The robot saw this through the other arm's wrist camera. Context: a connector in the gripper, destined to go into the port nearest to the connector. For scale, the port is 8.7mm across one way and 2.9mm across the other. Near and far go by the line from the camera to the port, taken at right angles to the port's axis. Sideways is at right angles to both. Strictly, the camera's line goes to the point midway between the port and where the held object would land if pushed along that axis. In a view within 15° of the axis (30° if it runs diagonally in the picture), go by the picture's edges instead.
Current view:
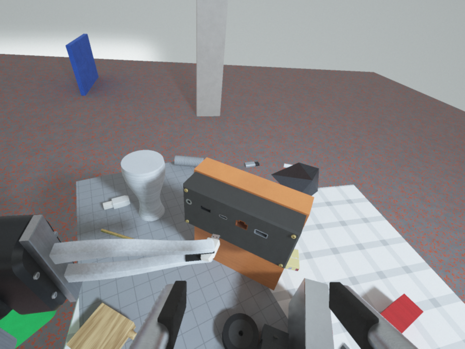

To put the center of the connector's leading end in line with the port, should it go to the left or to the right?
left

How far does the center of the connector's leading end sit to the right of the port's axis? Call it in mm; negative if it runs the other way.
+4.8

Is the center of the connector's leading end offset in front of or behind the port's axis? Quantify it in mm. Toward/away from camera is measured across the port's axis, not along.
2.6 mm in front

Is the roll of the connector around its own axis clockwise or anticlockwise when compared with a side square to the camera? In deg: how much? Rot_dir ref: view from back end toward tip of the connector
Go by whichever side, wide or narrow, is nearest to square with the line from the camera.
Can't tell exactly from this view: somewhere between 17 degrees clockwise and 33 degrees anticlockwise. I'd look again from closer, or from another side.

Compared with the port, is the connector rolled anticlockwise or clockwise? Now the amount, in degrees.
Hard to tell from this view: probably between 29 degrees clockwise and 21 degrees anticlockwise. I'd look again from closer, or from another side.

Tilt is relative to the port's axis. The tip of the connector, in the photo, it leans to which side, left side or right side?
left

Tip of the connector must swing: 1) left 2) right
2

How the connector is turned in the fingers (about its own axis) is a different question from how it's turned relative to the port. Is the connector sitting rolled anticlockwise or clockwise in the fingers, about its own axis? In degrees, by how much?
Unclear from this view: probably between 7 degrees clockwise and 43 degrees anticlockwise. A closer look or another angle would help.
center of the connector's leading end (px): [216, 235]
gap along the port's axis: 24.8 mm
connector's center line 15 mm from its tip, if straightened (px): [208, 246]
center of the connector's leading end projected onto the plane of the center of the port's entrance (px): [227, 218]
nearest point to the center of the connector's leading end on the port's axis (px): [211, 233]
